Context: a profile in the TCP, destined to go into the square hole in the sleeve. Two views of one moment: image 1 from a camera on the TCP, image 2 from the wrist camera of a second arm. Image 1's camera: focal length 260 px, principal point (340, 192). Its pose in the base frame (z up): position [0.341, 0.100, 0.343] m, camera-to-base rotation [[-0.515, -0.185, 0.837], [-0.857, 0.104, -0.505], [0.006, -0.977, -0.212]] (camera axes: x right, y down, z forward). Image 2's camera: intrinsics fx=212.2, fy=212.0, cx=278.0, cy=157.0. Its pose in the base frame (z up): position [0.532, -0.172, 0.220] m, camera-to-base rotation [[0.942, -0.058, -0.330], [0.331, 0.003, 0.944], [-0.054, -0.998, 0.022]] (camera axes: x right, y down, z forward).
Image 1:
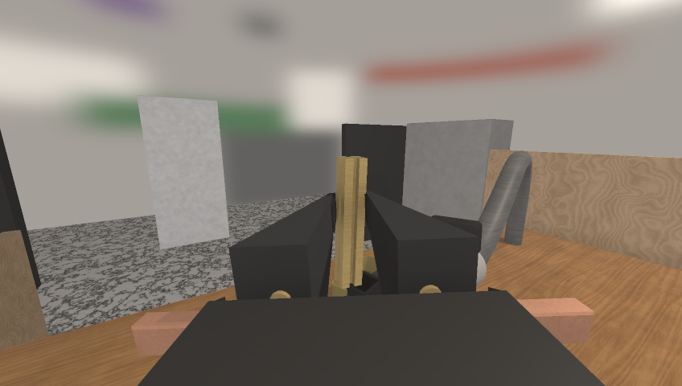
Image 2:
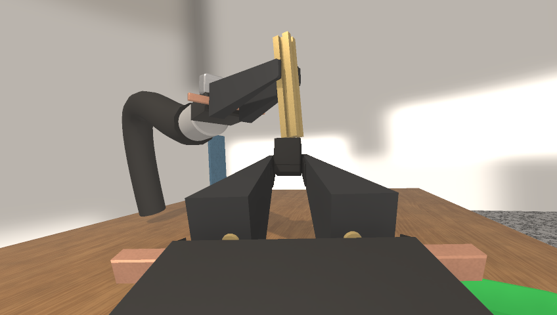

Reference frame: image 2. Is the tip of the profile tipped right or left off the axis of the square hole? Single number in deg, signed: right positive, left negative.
+5

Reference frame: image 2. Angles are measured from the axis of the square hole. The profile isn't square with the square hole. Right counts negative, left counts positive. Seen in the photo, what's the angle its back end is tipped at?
5°

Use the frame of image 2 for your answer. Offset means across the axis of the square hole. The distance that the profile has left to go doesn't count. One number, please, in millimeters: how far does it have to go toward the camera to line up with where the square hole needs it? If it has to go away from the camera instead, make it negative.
+13 mm

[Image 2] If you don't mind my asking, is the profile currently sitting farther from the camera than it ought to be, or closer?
farther

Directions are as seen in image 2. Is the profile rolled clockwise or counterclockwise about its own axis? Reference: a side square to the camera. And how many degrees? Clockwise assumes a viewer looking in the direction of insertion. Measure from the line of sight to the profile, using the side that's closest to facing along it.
Hard to tell from this view: probably between 49 deg clockwise and 21 deg clockwise. A closer look or another angle would help.

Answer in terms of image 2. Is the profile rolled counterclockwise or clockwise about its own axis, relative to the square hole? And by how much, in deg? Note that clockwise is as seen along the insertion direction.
22 deg clockwise

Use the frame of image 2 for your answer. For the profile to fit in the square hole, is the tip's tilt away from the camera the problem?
Yes

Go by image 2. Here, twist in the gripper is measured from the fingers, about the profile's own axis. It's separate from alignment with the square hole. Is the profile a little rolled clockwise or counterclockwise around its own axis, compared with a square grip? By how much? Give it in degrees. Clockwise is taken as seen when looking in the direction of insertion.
22 deg counterclockwise

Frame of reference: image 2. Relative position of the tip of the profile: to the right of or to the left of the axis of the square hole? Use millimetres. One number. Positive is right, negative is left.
+4

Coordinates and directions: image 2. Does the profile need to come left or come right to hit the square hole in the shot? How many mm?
Left, 4 mm
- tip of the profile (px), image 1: (347, 281)
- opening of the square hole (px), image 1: (363, 281)
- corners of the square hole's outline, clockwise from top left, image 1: (349, 283), (363, 272), (378, 279), (364, 291)
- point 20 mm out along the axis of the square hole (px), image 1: (359, 259)
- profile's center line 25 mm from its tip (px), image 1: (348, 249)
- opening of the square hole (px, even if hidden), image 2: (288, 141)
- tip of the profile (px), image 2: (292, 137)
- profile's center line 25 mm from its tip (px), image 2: (290, 109)
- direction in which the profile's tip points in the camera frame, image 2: [0.08, 1.00, -0.03]
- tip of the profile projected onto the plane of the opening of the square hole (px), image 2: (292, 146)
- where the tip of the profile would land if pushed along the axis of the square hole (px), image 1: (349, 290)
